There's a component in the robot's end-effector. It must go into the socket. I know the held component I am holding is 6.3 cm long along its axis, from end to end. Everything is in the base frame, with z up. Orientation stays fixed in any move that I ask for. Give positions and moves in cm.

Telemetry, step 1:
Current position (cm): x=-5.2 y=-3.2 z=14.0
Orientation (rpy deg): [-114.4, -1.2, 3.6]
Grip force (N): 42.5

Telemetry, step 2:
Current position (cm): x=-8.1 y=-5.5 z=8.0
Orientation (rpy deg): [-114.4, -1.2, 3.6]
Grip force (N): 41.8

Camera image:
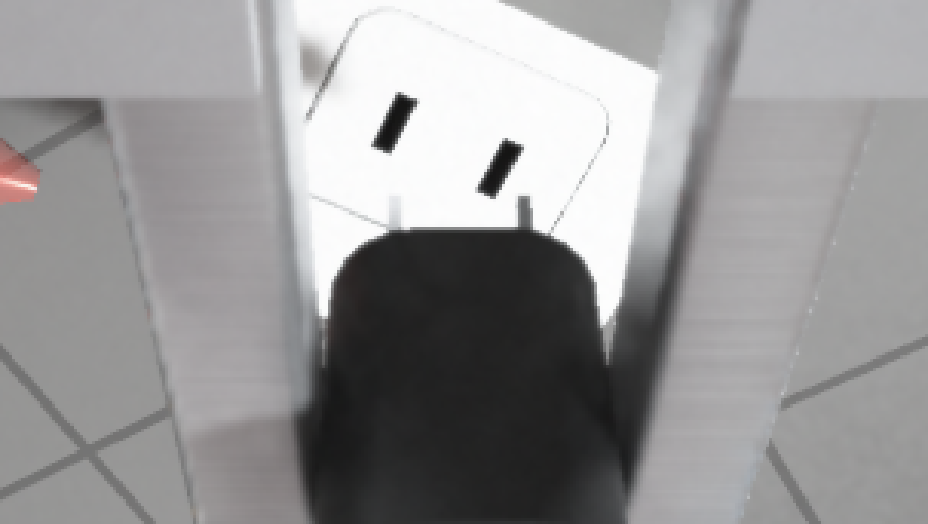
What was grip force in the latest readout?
41.8 N

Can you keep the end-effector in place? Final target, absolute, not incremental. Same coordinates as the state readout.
x=-8.1 y=-5.5 z=8.0

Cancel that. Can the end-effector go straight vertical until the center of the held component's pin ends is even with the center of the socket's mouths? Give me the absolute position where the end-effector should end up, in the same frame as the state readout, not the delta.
x=-8.1 y=-5.5 z=6.1
